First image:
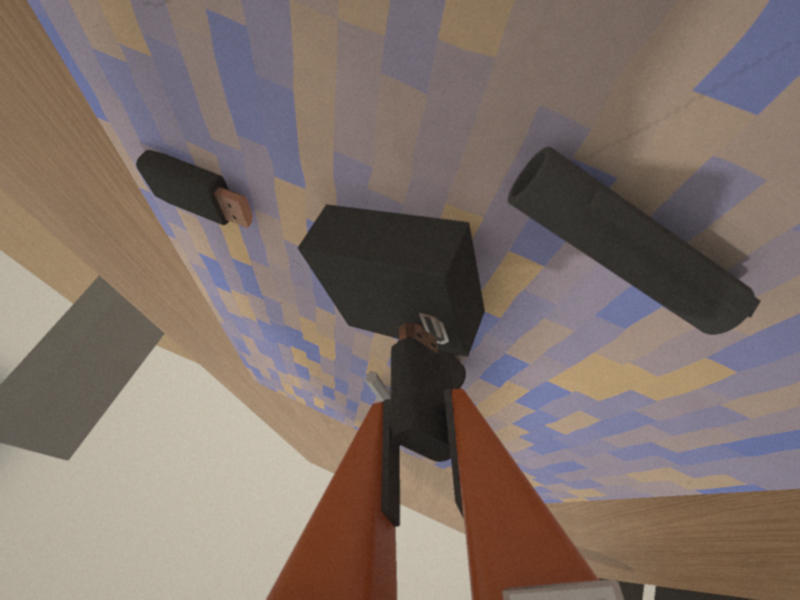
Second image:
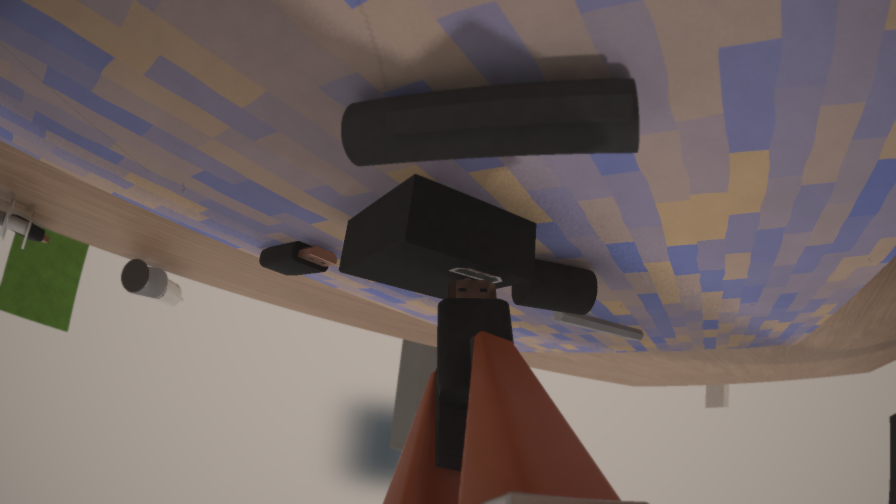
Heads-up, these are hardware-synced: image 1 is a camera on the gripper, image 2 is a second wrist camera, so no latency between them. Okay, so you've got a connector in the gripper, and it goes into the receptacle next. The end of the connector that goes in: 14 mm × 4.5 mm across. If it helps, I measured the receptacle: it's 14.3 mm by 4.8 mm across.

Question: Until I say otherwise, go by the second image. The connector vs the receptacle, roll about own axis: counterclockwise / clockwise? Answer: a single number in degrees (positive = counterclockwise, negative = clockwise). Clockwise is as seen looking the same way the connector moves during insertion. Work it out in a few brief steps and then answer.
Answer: Across its tip, its midline runs from (448, 283) to (495, 284)
Matched to the receptacle, that would run from (452, 275) to (489, 293)
So it's rolled about 33° counterclockwise
Final answer: 33
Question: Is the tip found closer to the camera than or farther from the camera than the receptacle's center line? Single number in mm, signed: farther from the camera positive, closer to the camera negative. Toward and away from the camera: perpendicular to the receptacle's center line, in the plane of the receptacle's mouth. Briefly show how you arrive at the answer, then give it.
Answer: The second image: tip at (471, 284), receptacle at (478, 275)
The first image: tip at (420, 333), receptacle at (435, 330)
Let g be the gap along the axis, d the offset away from the second image's camera, and s the offset to the right in the second image
s ≈ -1.7 mm
In the second image it looks 2.9 mm out along the axis: 0.96 g + 0.27 d = 2.9
In the first image it looks -3.7 mm across the axis (right is positive): -0.54 d + 0.84 s = -3.7
Solving: g = 1.8 mm, d = 4.2 mm
Final answer: 4.2
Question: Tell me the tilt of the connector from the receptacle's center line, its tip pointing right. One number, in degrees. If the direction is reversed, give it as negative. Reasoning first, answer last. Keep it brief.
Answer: Tip at (471, 284)
10 mm back along its center line: (473, 310)
If it were straight, that would be at (468, 317)
The difference has a component of 4.1 px right
At about 3.48 px/mm, that's 4.1 / 3.48 = 1.2 mm
Its back end leans asin(1.2 / 10) = 7° that way, so its tip points left
Final answer: -7
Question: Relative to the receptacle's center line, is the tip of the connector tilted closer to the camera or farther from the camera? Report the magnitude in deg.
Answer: 28° farther
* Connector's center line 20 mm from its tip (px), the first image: (423, 387)
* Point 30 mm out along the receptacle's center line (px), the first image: (396, 421)
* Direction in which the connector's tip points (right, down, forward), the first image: [-0.01, -0.69, 0.72]
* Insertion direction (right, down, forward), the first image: [0.39, -0.80, 0.45]
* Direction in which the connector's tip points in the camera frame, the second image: [-0.01, -0.69, 0.72]
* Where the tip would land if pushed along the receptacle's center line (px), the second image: (472, 278)
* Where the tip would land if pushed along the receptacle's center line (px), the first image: (422, 328)
